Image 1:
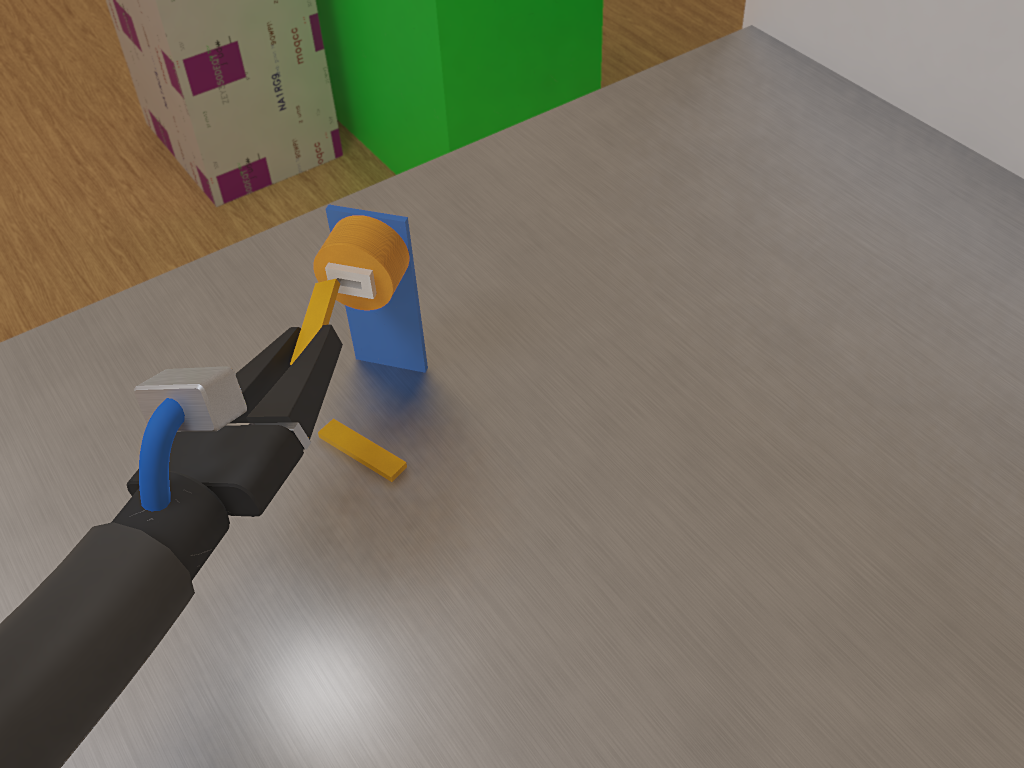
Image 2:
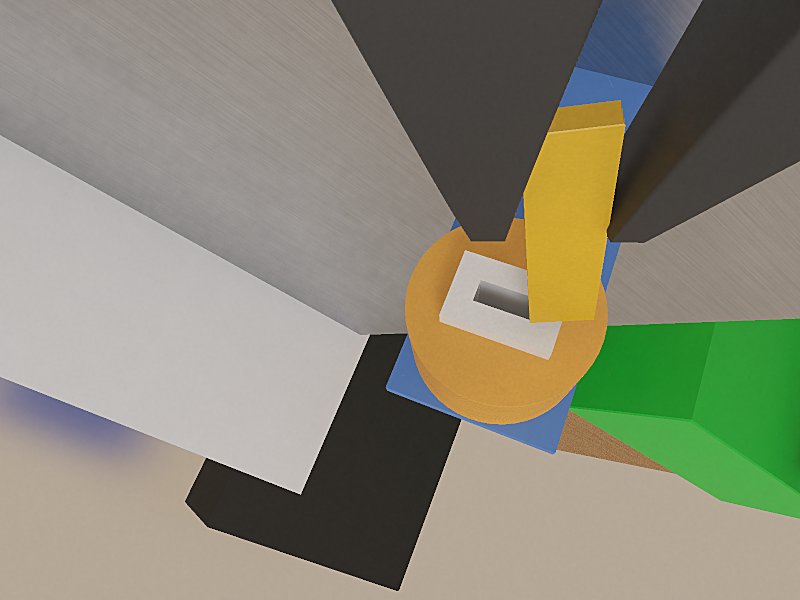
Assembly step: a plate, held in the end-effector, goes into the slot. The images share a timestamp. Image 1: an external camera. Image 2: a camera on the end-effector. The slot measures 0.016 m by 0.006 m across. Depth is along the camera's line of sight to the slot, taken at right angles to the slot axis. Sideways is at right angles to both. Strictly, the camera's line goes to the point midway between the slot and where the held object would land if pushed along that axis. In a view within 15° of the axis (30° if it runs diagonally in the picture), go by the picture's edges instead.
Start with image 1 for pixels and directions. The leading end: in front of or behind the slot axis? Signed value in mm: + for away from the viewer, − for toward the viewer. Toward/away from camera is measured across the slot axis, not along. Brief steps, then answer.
Image 1: leading end at (327,283), slot at (349,283)
Image 2: leading end at (560,312), slot at (506,300)
Let g be the gap along the axis, d the offset away from image 1's camera, and s the offset to the right in image 1
s ≈ -11.3 mm
In image 1 it looks 6.7 mm out along the axis: 0.75 g + 0.66 d + 0.01 s = 6.7
In image 2 it looks 13.5 mm across the axis (right is positive): 0.6 d - 0.8 s = 13.5
Solving: g = 2.5 mm, d = 7.4 mm
So: 7.4
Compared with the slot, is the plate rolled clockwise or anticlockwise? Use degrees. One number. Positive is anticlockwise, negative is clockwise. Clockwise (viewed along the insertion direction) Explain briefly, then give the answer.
Across its leading end, its midline runs from (317,285) to (338,280)
Matched to the slot, that would run from (316,282) to (339,283)
So it's rolled about 21° anticlockwise
So: 21
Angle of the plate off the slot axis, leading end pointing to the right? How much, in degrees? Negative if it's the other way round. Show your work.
Leading end at (327,283)
30 mm back along its center line: (317,319)
If it were straight, that would be at (308,315)
The difference has a component of 9.5 px to the right
At about 1.69 px/mm, that's 9.5 / 1.69 = 5.6 mm
Its back end leans asin(5.6 / 30) = 11° that way, so its leading end points to the left
So: -11
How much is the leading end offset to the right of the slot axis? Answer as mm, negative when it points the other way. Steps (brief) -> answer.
Leading end at (327,283), slot at (349,283)
Gap along the axis ≈ 2.5 mm
Pushed straight in, it lands at (329,280)
Its miss has a component of 18.5 px to the left
Scale that way ≈ 1.64 px/mm
Offset = 18.5 / 1.64 = 11.3 mm
So: -11.3
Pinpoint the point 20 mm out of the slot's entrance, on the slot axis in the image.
(336,304)
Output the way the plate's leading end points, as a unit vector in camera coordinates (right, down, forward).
[0.12, -0.78, 0.61]
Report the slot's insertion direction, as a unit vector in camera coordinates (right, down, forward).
[0.28, -0.71, 0.65]
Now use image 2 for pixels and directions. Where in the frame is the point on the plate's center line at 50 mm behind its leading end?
(567,183)
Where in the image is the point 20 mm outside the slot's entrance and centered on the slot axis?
(513,269)
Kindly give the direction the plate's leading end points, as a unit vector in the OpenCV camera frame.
[0.21, 0.47, 0.86]
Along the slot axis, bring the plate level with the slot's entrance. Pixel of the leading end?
(559,315)
